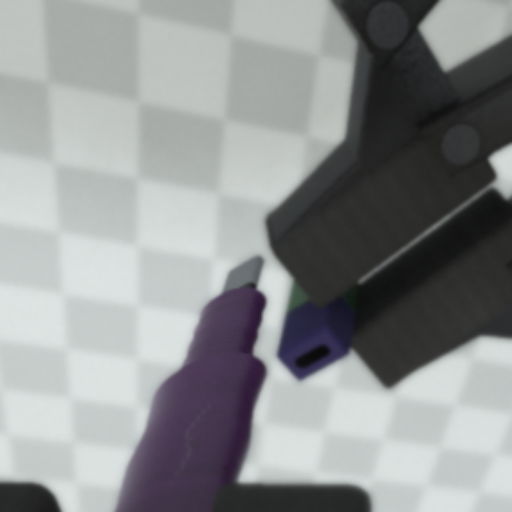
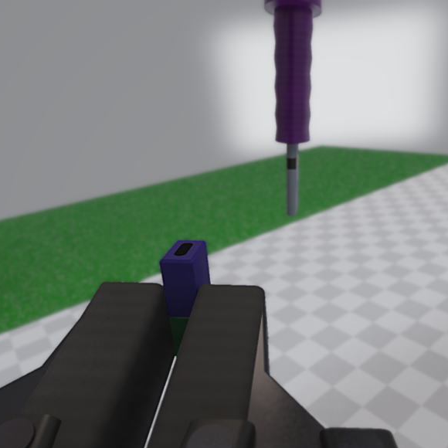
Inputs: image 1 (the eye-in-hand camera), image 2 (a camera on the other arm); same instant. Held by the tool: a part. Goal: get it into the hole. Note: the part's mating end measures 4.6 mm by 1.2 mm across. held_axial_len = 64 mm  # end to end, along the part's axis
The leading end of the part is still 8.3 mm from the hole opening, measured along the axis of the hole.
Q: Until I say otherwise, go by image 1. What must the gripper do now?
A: Turn the part 2.6° counterclockwise, as seen from its rear end. Shift the part 9.6 mm right and 15.2 mm to the far side. Then guide it straight in.
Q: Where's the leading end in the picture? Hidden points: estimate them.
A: [246, 266]
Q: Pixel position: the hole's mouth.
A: [312, 356]
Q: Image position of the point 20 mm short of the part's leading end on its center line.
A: [211, 379]
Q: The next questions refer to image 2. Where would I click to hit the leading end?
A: [292, 210]
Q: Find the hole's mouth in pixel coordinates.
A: [183, 249]
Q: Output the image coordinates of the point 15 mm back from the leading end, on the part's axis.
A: [293, 82]
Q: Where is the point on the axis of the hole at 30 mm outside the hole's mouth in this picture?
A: [150, 15]
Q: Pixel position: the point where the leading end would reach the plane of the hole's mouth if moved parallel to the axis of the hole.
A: [292, 267]
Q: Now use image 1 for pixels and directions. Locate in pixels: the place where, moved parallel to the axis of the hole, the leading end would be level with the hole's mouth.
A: [257, 229]
